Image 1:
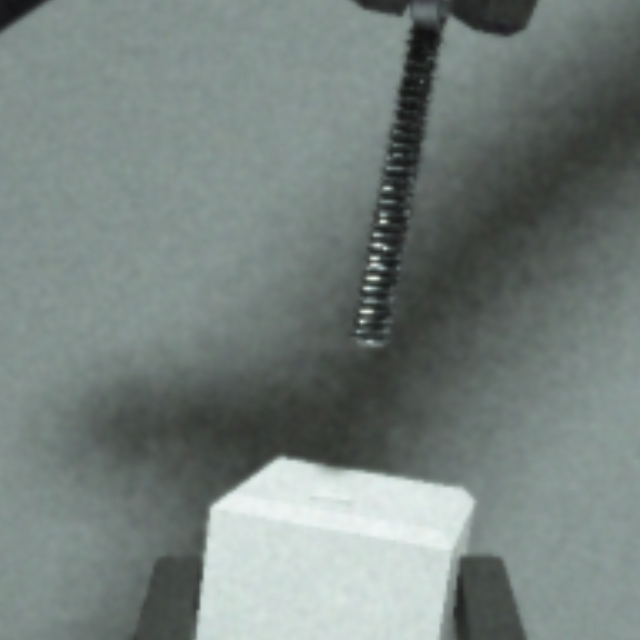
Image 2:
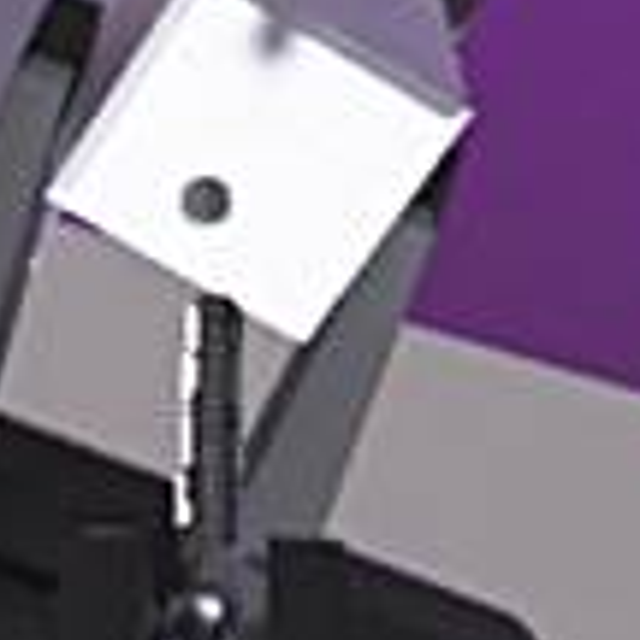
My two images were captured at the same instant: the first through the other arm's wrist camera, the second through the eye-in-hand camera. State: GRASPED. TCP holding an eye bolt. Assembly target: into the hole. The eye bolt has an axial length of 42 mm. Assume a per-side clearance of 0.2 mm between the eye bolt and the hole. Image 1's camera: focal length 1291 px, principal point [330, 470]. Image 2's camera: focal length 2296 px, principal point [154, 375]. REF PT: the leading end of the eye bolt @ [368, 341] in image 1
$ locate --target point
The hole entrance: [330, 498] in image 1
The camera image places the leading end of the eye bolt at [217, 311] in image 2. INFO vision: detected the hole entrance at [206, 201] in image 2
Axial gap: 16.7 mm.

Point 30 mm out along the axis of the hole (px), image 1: [370, 202]
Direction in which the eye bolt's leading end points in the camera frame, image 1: [-0.17, 0.92, 0.35]
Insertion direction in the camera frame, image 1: [-0.13, 0.97, 0.21]
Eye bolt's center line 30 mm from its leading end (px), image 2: [208, 580]
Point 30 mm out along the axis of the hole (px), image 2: [200, 370]
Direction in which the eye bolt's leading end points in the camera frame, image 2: [0.04, -0.58, 0.81]
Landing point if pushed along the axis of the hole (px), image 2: [219, 222]
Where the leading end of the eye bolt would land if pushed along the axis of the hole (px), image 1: [346, 503]
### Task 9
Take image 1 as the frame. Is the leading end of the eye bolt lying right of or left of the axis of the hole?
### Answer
Right
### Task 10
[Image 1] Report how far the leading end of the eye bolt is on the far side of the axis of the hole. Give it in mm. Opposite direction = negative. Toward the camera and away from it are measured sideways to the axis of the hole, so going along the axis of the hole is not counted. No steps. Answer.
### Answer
-1.3
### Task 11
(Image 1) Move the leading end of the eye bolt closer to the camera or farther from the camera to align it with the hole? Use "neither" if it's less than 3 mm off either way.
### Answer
neither
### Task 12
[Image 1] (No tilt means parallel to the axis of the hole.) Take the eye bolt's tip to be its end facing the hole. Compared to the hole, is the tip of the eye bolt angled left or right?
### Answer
Left.
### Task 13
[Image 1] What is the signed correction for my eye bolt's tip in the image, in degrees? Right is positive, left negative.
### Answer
3°
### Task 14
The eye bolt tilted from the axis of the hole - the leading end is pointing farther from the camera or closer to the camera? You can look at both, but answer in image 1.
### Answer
Farther
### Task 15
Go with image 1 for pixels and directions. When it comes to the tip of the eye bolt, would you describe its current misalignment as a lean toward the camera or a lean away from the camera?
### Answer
Away
